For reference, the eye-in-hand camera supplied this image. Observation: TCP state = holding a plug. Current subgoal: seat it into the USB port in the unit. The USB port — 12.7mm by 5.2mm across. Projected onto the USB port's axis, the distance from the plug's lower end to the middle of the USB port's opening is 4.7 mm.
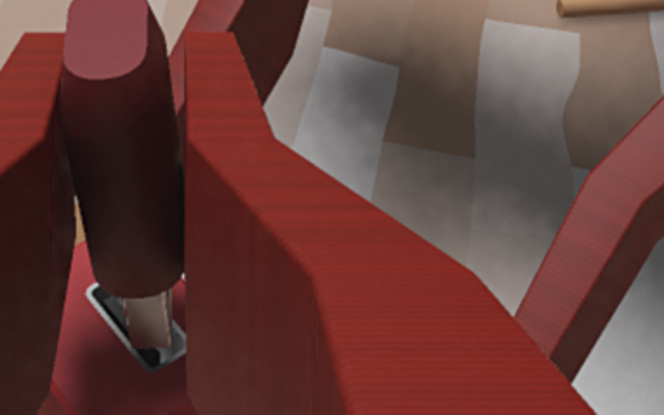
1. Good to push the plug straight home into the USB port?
No. Swing the plug's back end 5 deg right, pivoting on its tip. Turn it 37 deg counterclockwise, as seen from its back end. Move the plug 0.2 cm left and 0.1 cm away from the camera. Then push it straight in.
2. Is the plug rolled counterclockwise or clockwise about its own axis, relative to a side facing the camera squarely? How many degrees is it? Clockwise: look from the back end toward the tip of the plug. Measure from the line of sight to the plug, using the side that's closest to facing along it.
clockwise, 9 deg
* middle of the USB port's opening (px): (137, 318)
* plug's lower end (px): (152, 302)
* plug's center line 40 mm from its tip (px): (108, 41)
